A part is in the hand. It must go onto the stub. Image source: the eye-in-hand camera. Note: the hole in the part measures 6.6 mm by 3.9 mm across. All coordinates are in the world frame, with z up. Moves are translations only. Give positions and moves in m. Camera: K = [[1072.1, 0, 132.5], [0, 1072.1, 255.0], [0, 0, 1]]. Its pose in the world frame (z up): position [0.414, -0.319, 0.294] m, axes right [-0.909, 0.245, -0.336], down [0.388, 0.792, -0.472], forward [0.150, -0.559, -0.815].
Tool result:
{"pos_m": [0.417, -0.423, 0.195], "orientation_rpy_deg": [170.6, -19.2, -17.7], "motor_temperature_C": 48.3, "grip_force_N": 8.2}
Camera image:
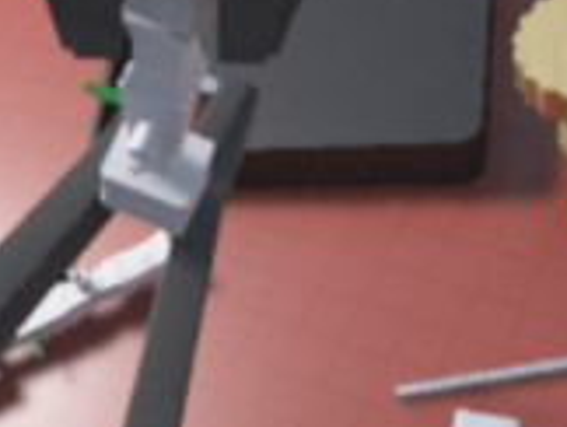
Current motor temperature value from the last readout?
48.3 C
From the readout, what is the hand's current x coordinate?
0.417 m
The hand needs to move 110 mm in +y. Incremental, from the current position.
[0.000, 0.110, 0.000]
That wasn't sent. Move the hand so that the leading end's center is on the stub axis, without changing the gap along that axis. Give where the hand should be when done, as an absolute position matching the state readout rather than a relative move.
[0.400, -0.444, 0.196]
